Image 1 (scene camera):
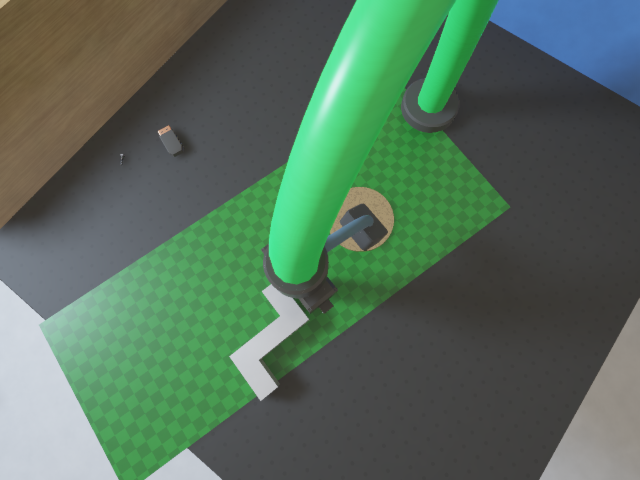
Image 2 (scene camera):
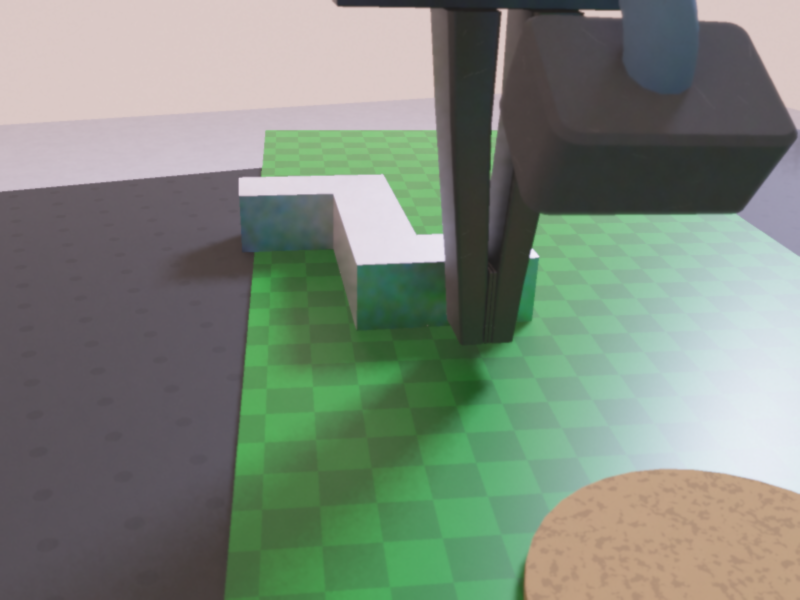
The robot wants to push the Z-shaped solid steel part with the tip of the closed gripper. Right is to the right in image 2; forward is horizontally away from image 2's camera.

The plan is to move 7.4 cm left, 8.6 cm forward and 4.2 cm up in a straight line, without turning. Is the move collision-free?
No
